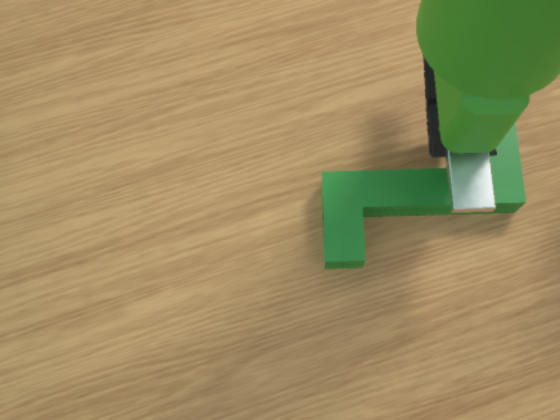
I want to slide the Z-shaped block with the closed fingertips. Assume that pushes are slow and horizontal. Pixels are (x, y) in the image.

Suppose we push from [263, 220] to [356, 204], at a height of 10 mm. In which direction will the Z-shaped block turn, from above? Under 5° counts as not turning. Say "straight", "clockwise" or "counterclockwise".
straight
